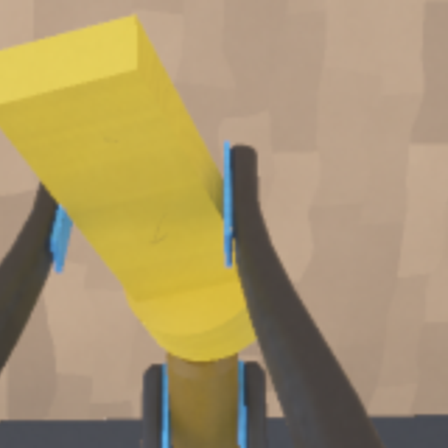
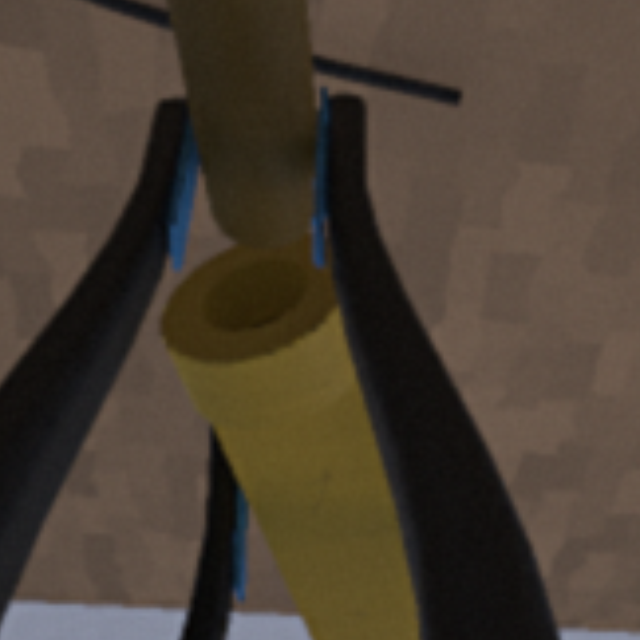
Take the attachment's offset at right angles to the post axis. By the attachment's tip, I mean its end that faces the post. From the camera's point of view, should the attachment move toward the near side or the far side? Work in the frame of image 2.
Toward the far side.
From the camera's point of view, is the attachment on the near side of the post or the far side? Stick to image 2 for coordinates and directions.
The near side.
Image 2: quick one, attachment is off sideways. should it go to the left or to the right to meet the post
to the right
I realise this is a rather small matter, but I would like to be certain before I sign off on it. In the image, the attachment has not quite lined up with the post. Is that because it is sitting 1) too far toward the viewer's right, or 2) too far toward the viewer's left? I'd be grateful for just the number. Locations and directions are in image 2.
2
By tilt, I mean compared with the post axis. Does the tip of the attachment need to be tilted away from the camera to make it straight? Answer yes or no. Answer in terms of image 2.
no
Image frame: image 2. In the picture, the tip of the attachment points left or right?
left
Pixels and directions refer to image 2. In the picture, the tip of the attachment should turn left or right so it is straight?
right
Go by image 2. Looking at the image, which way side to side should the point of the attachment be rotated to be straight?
Right
